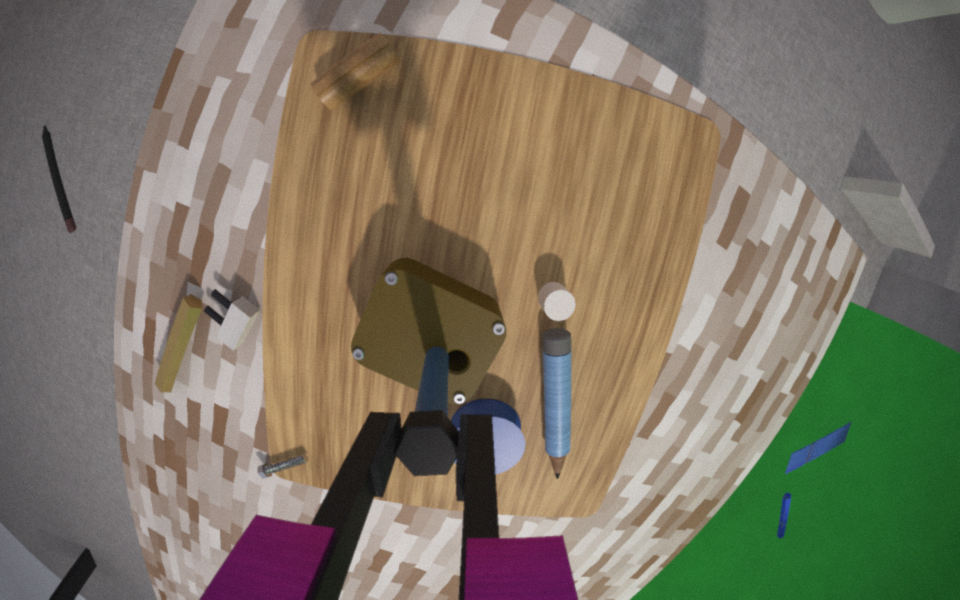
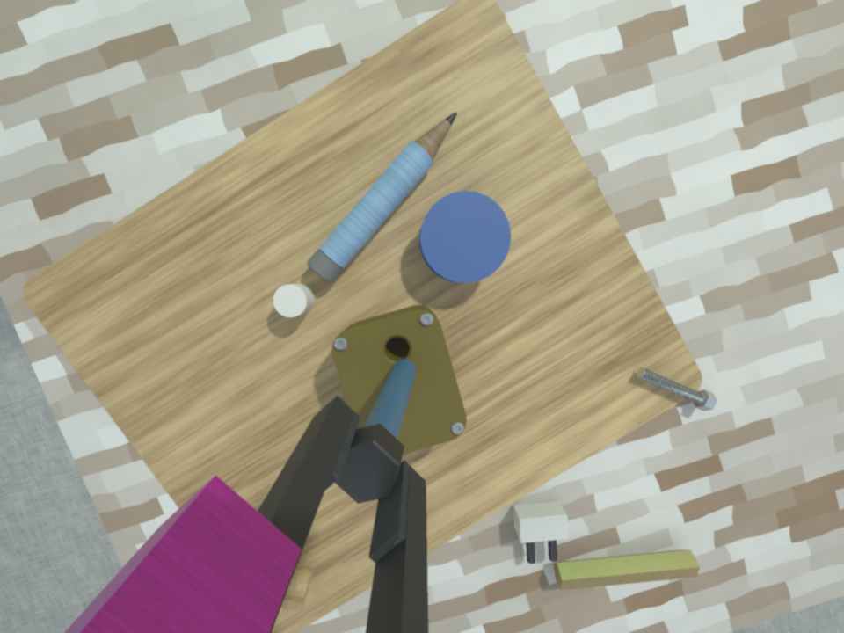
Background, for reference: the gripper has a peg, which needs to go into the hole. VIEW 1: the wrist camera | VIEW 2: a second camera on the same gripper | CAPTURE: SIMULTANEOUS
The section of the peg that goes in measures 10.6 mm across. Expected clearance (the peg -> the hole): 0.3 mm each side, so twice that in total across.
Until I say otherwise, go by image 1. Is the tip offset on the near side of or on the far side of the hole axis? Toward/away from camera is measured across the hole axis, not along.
Near side

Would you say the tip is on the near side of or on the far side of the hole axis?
Near side

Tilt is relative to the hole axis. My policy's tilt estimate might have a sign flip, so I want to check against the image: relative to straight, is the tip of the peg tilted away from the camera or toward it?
The tip is tilted away from the camera.

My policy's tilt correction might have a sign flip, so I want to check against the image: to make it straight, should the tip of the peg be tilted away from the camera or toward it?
The tip should be tilted toward the camera.
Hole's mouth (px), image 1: [456, 362]
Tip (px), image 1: [436, 357]
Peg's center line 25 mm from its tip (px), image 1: [434, 377]
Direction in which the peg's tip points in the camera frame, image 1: [-0.07, -0.17, 0.98]
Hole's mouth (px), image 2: [397, 349]
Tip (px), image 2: [404, 370]
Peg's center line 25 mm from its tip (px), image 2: [396, 390]
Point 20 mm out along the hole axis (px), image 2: [395, 358]
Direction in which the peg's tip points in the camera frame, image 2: [0.08, -0.18, 0.98]
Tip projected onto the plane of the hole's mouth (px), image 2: [404, 368]
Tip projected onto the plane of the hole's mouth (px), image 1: [437, 355]

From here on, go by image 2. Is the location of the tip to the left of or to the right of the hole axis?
Right

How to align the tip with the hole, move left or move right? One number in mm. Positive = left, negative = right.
+3.4
